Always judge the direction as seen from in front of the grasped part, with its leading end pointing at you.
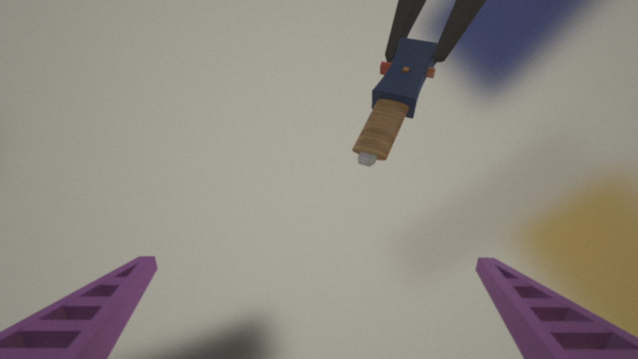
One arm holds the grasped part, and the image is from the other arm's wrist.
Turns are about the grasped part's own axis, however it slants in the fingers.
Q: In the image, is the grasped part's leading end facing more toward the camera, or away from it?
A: toward
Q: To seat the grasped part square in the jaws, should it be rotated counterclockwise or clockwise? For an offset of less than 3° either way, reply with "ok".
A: counterclockwise
